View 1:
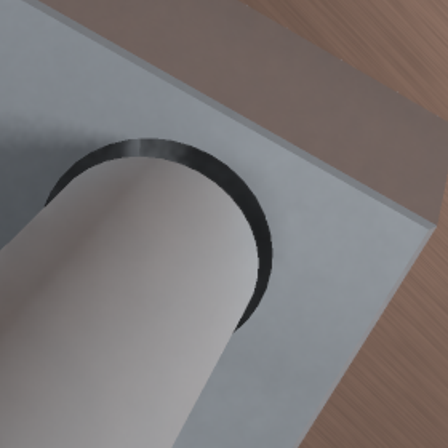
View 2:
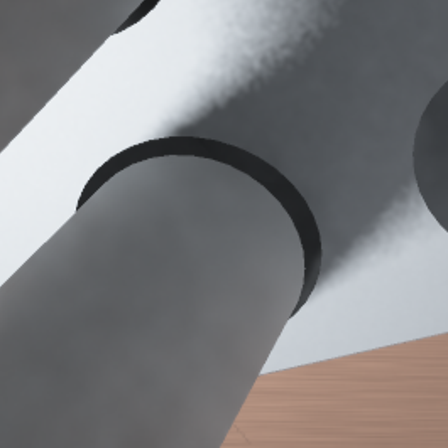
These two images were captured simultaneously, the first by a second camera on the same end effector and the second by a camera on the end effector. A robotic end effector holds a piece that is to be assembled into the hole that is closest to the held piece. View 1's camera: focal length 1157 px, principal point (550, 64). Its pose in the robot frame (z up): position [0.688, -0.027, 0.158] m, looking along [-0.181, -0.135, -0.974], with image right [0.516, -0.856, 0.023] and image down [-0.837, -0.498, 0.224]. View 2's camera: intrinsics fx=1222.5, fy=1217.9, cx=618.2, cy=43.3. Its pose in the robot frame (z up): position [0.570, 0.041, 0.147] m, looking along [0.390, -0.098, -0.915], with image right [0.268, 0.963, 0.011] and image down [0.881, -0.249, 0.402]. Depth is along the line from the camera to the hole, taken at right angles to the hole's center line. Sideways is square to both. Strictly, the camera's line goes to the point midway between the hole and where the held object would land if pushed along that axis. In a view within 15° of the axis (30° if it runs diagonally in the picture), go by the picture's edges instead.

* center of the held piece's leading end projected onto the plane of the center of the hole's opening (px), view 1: (158, 247)
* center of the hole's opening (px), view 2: (198, 244)

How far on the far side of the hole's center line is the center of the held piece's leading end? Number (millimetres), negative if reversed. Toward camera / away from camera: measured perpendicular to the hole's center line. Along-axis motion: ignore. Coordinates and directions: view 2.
0.3
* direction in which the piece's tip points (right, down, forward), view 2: [0.02, -0.31, 0.95]

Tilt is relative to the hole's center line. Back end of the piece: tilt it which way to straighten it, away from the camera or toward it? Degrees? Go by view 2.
Away from the camera, 4°

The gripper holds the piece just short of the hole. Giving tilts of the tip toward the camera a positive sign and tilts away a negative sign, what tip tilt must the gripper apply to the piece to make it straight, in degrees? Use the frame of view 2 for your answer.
+4°
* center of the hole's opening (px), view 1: (155, 249)
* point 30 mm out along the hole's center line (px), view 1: (44, 386)
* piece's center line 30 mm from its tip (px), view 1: (28, 420)
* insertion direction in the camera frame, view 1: [-0.02, -0.22, 0.97]
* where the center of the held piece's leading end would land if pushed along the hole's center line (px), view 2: (199, 247)
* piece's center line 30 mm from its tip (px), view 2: (61, 434)
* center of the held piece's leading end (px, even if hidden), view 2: (195, 253)
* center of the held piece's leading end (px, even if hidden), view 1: (154, 251)

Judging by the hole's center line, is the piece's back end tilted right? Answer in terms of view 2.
no

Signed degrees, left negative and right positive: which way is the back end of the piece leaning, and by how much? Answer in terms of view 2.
-5°

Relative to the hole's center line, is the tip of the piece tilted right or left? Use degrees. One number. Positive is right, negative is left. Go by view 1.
3

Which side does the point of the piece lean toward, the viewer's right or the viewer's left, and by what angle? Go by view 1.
The viewer's right, 3°
